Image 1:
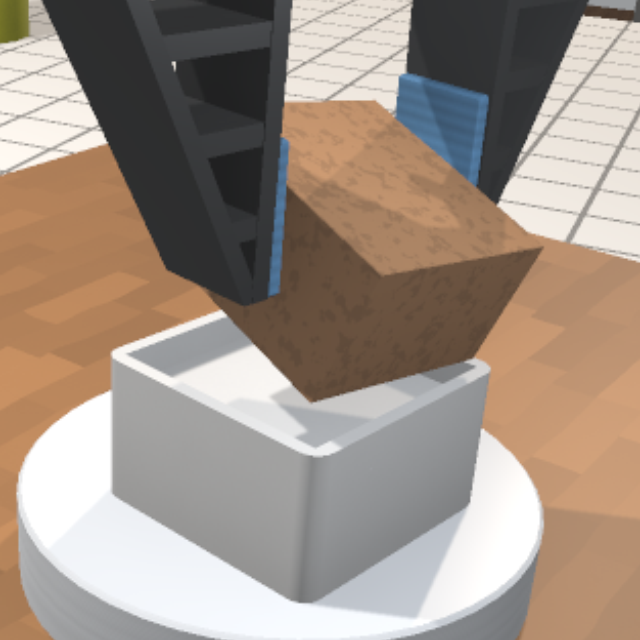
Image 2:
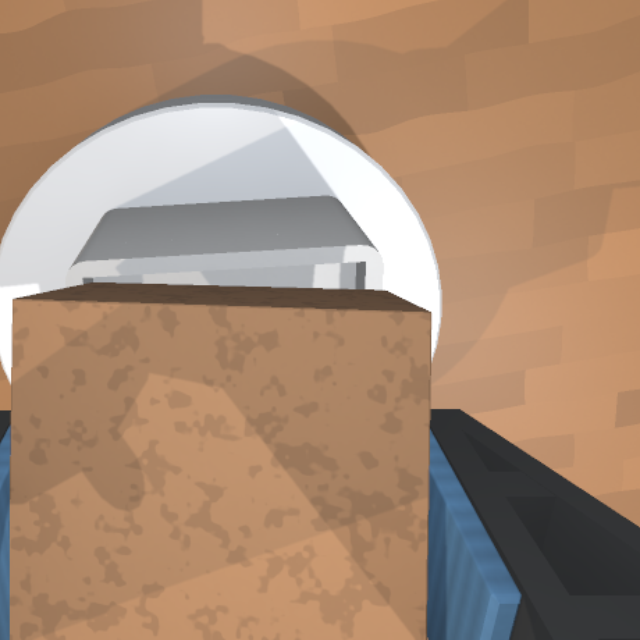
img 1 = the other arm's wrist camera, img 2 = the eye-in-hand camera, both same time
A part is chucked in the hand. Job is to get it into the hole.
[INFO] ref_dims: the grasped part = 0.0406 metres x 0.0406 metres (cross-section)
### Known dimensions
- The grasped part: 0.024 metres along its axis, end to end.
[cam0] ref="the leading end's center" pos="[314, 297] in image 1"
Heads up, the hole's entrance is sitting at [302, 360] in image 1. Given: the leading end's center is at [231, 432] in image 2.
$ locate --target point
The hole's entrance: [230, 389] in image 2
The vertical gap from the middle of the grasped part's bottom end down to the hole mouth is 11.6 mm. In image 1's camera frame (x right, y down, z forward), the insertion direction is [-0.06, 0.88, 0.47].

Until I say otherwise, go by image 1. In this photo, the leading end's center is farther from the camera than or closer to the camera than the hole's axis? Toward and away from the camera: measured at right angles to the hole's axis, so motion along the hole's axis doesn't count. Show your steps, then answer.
Image 1: leading end at [314, 297], hole at [302, 360]
Image 2: leading end at [231, 432], hole at [230, 389]
Let g be the gap along the axis, d the offset away from image 1's camera, and s the offset to the right in image 1
s ≈ 1.1 mm
In image 1 it looks 10.2 mm out along the axis: 0.9 g + 0.43 d = 10.2
In image 2 it looks -0.1 mm across the axis (right is positive): -0.77 d - 0.64 s = -0.1
Solving: g = 11.7 mm, d = -0.8 mm
Final answer: closer
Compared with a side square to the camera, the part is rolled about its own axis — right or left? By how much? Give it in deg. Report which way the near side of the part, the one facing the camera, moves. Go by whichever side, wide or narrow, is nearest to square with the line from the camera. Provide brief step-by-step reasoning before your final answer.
Across its leading end, its midline runs from [238, 222] to [396, 380]
Square to the camera, that would run from [203, 238] to [425, 356]
So it's rolled about 32° left
Final answer: 32 degrees left
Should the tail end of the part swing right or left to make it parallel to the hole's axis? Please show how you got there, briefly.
Leading end at [314, 297]
20 mm back along its center line: [367, 196]
If it were straight, that would be at [324, 177]
The difference has a component of 44.8 px right
At about 6.52 px/mm, that's 44.8 / 6.52 = 6.9 mm
Its tail end leans asin(6.9 / 20) = 20° that way, so its leading end points left
Final answer: left
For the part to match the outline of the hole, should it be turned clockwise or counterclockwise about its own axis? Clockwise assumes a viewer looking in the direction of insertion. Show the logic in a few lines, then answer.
Across its leading end, its midline runs from [238, 222] to [396, 380]
Matched to the hole, that would run from [233, 222] to [401, 378]
So it's rolled about 3° clockwise
Final answer: counterclockwise
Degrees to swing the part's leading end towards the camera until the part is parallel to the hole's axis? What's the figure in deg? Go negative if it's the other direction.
9
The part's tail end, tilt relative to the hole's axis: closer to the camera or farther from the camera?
closer
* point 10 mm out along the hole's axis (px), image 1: [307, 305]
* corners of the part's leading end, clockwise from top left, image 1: [147, 232], [317, 212], [472, 359], [309, 404]
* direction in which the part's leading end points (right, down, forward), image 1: [-0.39, 0.73, 0.57]
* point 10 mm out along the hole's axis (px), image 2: [232, 431]
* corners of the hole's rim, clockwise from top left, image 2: [82, 277], [366, 261], [358, 484], [117, 495]
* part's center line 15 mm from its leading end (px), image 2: [218, 478]
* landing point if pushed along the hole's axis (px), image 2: [229, 382]
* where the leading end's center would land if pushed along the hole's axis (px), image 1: [308, 363]
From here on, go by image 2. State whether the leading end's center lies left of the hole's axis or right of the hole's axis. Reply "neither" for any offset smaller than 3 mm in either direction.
neither
